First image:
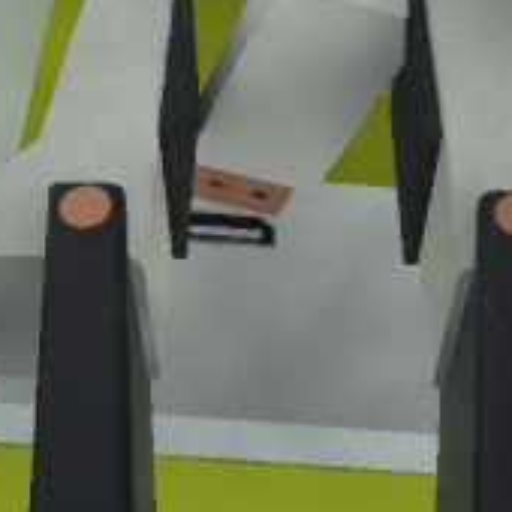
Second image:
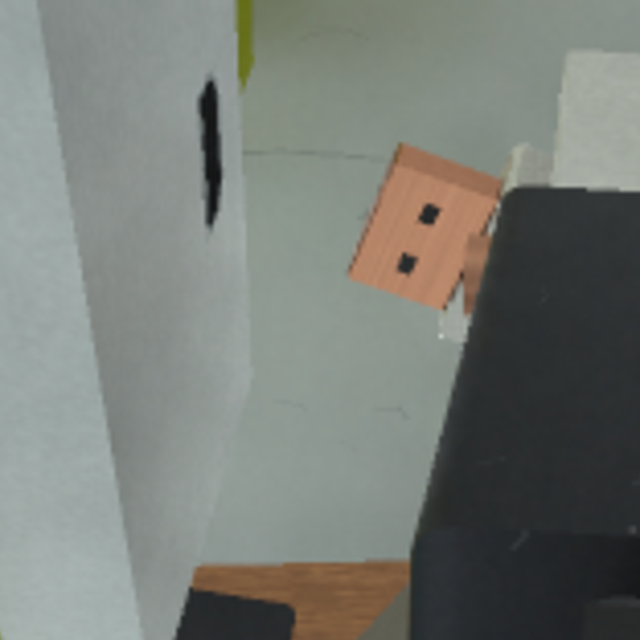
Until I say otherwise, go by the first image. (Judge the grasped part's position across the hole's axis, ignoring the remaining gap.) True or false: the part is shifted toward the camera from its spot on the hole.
True
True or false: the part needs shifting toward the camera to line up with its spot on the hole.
False
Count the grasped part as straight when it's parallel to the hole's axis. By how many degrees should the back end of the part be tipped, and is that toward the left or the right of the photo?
14°, toward the left.
